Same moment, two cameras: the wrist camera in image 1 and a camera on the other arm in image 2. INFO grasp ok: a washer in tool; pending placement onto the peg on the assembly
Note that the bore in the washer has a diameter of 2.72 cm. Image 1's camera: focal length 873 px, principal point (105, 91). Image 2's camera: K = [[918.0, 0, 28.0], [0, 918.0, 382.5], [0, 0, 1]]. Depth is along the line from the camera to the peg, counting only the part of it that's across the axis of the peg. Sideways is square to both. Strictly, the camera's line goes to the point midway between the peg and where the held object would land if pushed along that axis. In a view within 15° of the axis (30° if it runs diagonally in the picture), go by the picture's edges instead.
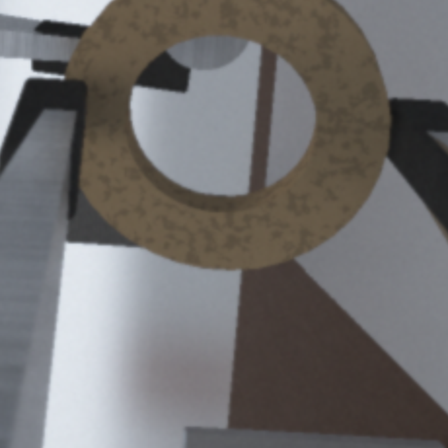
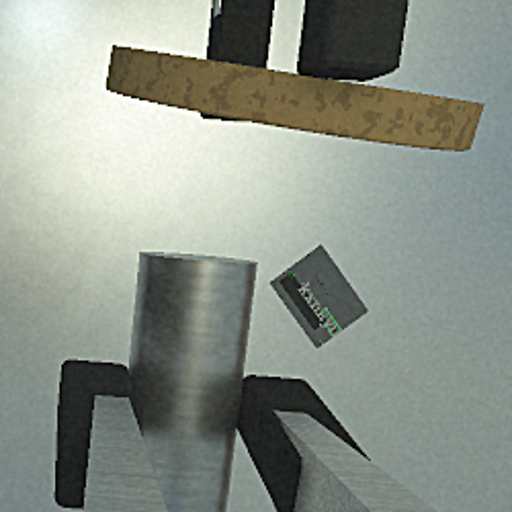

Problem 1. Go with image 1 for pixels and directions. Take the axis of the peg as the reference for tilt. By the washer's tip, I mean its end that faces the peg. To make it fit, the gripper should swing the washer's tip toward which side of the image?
Left
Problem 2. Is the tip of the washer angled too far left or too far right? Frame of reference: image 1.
Too far right
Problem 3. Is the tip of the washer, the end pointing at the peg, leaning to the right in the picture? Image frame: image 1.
Yes
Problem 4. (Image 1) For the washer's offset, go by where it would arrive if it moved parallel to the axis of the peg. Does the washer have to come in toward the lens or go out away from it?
in
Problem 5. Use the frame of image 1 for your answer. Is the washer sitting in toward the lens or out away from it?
out
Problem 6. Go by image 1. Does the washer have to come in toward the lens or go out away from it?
in
